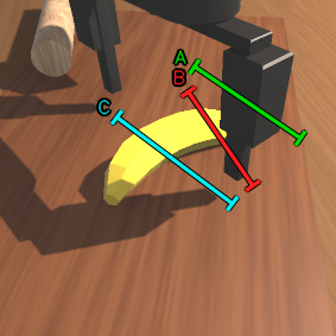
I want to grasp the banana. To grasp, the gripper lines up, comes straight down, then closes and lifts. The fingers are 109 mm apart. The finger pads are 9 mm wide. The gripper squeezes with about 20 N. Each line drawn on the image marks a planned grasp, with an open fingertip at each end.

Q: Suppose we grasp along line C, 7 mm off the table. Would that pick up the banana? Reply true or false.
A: true
